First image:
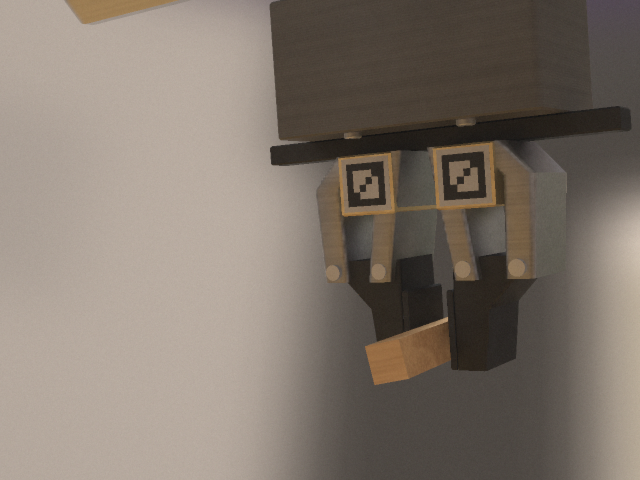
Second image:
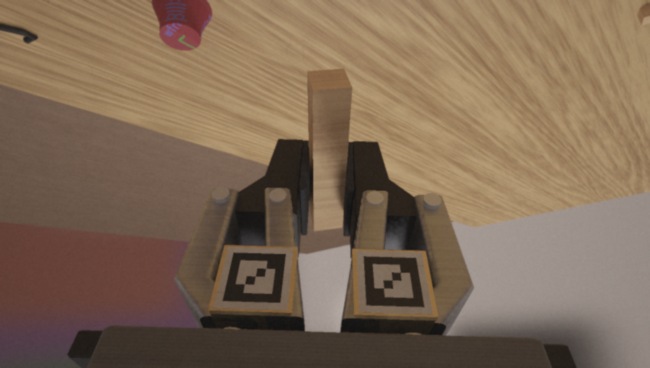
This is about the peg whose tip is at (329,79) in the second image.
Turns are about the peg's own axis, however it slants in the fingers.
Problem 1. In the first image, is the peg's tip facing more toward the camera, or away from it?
Toward
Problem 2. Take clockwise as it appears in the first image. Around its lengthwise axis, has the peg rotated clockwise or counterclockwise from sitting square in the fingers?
Counterclockwise
